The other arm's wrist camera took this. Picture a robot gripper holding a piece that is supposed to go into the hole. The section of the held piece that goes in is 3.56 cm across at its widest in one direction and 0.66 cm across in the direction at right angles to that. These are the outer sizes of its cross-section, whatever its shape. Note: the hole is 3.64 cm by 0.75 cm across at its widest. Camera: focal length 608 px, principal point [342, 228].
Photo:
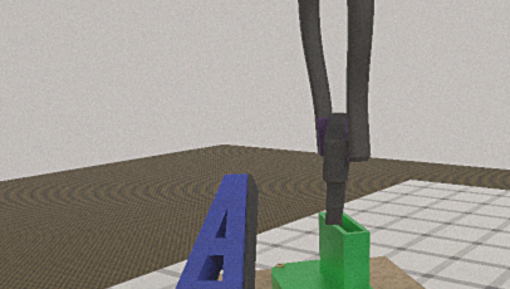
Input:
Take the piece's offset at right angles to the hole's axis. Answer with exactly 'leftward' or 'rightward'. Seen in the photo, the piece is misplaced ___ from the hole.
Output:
leftward

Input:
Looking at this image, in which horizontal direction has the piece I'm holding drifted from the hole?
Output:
To the left.

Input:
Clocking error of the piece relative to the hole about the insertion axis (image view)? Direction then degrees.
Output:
CW 20 deg

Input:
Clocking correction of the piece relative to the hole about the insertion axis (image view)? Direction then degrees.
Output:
CCW 20 deg

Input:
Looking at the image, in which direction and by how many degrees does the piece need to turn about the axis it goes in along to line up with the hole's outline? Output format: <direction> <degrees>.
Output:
counterclockwise 20

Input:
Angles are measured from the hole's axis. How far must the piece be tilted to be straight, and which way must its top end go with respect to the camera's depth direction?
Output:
11 degrees, top end away from the camera

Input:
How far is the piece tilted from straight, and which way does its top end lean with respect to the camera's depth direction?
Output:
11 degrees, top end toward the camera

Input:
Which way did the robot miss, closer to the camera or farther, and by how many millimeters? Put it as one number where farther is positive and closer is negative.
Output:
-15.3 mm

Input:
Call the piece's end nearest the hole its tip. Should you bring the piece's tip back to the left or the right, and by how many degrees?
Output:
The right, 3°

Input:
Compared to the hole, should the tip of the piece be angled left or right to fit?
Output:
Right.

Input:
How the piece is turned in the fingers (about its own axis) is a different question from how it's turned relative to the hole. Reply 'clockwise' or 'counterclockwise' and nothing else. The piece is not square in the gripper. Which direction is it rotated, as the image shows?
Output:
clockwise
